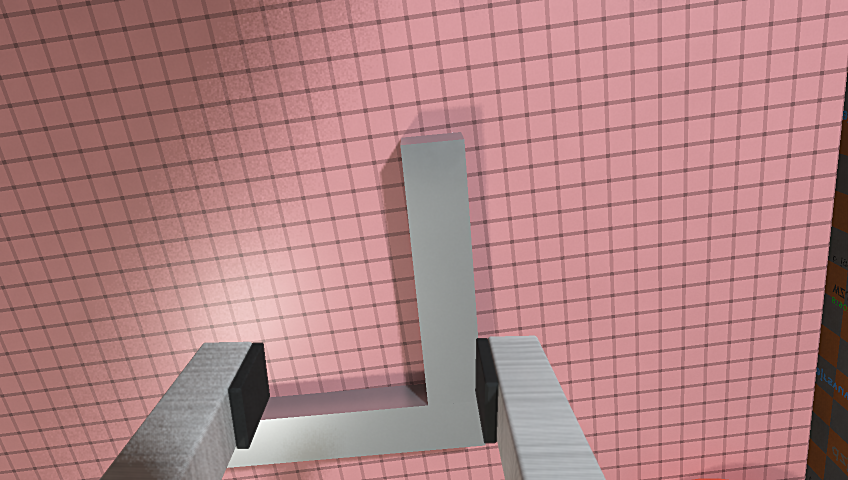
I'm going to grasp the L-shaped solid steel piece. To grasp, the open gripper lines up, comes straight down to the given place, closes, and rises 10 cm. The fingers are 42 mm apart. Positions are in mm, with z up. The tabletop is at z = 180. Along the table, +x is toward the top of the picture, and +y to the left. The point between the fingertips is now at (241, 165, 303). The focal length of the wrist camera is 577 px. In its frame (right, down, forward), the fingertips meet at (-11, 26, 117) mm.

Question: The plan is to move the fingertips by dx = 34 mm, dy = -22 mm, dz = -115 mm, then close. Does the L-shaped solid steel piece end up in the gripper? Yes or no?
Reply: No

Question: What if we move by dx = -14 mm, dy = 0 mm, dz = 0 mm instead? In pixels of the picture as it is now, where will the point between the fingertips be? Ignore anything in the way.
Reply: (373, 424)
